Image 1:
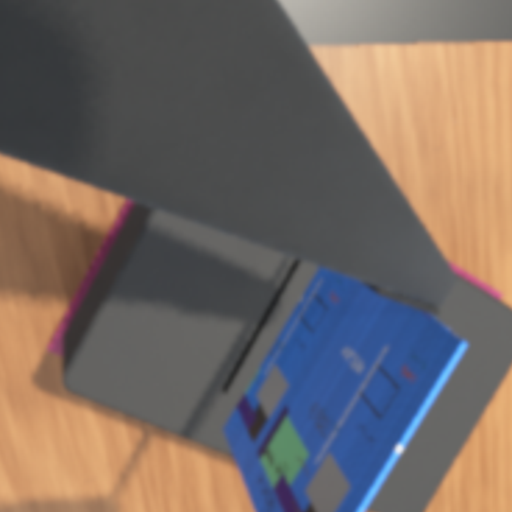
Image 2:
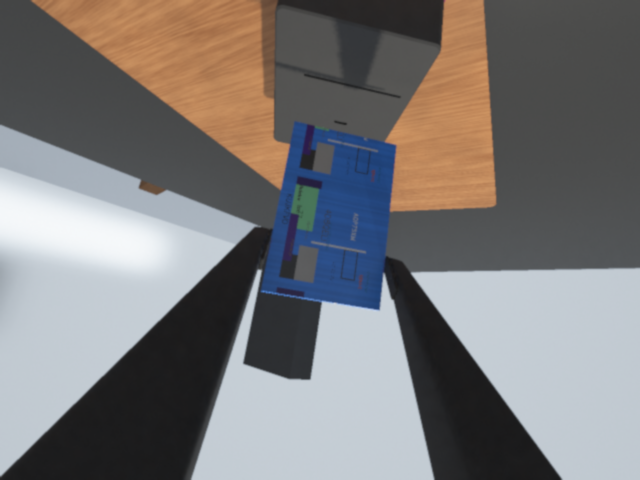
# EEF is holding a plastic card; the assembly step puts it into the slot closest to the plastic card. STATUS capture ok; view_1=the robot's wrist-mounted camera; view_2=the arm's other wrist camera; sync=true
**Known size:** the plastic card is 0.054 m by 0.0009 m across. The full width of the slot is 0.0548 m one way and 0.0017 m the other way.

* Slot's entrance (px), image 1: [271, 307]
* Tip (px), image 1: [280, 335]
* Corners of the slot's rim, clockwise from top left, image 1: [317, 219], [322, 223], [227, 392], [221, 389]
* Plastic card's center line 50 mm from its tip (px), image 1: [329, 406]
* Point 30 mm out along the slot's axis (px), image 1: [293, 338]
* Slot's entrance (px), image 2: [353, 86]
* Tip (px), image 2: [346, 133]
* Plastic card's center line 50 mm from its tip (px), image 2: [332, 225]
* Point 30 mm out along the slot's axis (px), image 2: [346, 133]
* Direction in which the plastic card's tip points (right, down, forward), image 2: [0.15, -0.95, 0.26]
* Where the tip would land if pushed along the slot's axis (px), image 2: [354, 81]
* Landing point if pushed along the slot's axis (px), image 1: [257, 301]
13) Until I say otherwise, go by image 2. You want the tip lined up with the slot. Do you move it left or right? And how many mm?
0 mm
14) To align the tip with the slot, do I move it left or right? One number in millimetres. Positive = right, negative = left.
0
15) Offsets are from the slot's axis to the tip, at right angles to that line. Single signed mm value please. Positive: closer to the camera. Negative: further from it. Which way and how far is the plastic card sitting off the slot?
4
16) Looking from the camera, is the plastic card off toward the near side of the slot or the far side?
Near side
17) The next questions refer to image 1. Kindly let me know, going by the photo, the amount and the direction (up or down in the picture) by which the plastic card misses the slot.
Up, 2 mm
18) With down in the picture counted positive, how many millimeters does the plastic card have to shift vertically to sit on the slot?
2 mm
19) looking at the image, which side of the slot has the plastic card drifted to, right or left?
left
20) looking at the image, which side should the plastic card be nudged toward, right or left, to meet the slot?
right
